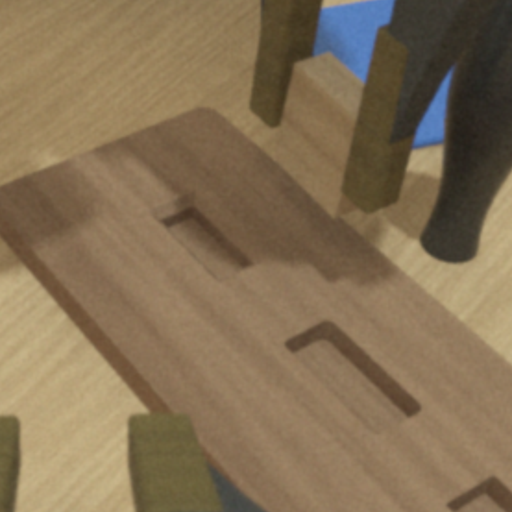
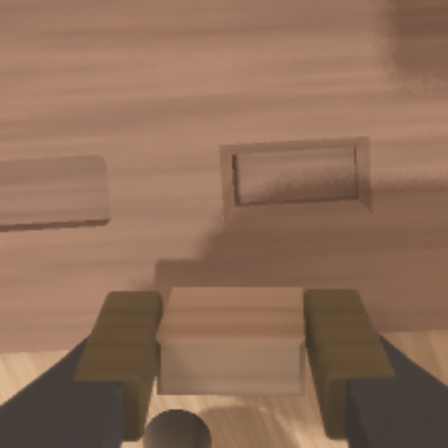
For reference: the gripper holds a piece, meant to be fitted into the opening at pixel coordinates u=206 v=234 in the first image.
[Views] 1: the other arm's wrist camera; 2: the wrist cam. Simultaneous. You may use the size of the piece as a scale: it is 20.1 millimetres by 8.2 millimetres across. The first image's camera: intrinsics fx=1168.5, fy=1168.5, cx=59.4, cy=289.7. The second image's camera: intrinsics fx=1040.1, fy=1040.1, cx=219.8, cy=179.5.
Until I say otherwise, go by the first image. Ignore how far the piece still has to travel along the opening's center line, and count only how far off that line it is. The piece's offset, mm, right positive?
20.3 mm
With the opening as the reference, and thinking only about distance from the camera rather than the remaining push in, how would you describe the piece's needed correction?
Closer to the camera
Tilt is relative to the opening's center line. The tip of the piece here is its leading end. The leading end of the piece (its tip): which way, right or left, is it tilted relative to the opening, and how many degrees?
Left, 2.1°
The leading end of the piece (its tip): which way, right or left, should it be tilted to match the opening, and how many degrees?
Right, 2.1°
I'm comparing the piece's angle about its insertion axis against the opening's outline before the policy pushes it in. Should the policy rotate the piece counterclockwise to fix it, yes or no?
Yes.
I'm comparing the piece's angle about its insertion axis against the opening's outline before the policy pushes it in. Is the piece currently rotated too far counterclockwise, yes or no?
No.
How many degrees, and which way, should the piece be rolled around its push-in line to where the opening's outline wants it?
2.9° counterclockwise.
